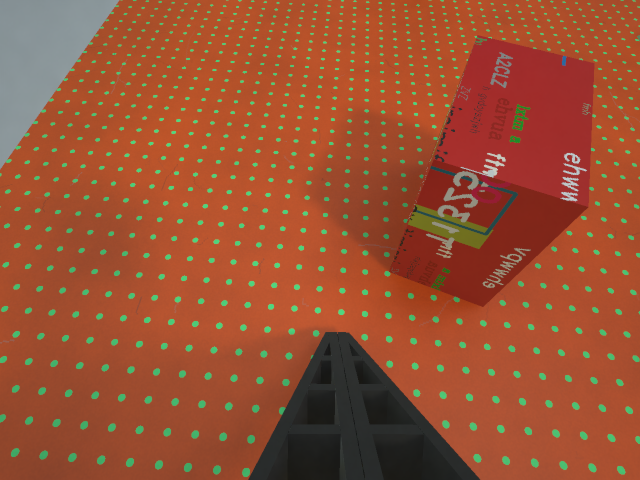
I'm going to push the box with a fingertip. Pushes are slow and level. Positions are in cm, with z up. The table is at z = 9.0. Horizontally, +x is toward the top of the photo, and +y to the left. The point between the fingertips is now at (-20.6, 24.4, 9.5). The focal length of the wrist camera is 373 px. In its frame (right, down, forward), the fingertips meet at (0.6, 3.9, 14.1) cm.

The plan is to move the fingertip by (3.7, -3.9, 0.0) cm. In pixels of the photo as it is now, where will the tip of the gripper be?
(425, 259)

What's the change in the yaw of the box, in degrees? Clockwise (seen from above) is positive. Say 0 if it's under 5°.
0

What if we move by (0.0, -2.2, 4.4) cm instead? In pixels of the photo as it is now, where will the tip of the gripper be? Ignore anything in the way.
(426, 297)
